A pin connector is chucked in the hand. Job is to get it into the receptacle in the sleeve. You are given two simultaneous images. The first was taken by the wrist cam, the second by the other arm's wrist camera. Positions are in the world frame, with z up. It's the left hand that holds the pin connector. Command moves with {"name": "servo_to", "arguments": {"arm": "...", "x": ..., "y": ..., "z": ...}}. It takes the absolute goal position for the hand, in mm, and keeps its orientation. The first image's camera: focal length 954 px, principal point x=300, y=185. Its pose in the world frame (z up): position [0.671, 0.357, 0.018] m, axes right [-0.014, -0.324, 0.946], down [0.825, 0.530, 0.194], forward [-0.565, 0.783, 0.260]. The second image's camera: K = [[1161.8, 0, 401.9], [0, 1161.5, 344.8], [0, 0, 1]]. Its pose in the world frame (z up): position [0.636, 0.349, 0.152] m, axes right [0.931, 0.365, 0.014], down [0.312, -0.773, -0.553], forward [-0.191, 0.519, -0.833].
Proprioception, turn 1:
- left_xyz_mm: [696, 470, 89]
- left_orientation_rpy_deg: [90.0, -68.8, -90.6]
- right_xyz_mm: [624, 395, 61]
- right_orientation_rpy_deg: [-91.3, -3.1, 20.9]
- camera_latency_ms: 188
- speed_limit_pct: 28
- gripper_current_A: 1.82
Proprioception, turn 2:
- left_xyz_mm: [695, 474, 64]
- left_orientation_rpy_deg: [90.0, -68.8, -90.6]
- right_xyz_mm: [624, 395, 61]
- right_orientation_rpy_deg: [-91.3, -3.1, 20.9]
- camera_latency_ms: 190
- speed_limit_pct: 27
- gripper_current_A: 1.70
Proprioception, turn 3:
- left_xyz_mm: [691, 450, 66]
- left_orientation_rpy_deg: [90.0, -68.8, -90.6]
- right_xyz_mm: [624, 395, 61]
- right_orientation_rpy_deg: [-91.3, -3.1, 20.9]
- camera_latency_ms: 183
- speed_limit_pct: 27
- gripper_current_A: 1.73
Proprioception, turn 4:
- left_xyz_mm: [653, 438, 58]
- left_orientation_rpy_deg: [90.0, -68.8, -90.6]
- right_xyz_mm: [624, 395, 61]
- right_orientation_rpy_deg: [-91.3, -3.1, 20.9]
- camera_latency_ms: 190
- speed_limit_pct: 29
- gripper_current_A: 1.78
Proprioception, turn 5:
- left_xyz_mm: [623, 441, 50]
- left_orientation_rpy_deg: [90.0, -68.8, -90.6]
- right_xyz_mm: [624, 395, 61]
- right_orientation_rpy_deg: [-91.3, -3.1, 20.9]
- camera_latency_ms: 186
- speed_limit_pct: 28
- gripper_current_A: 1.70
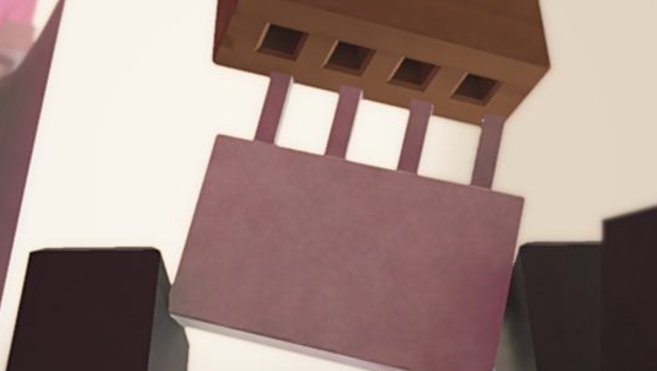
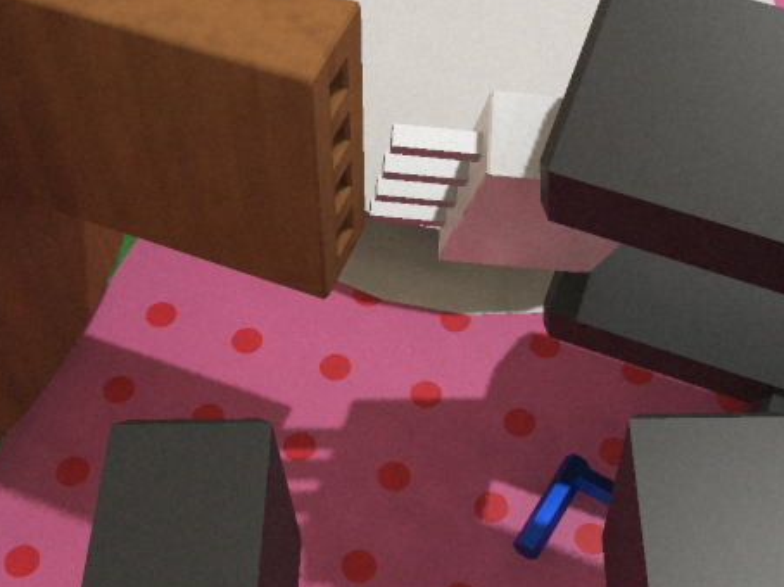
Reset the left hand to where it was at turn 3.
{"name": "servo_to", "arguments": {"arm": "left", "x": 691, "y": 450, "z": 66}}
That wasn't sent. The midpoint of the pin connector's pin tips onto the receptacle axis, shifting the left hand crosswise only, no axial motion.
{"name": "servo_to", "arguments": {"arm": "left", "x": 623, "y": 441, "z": 50}}
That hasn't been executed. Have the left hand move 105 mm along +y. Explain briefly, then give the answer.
Now at [623, 441, 50]
Move by [0, 105, 0]
x: 623 + 0 = 623
y: 441 + 105 = 546
z: 50 + 0 = 50
Answer: {"name": "servo_to", "arguments": {"arm": "left", "x": 623, "y": 546, "z": 50}}
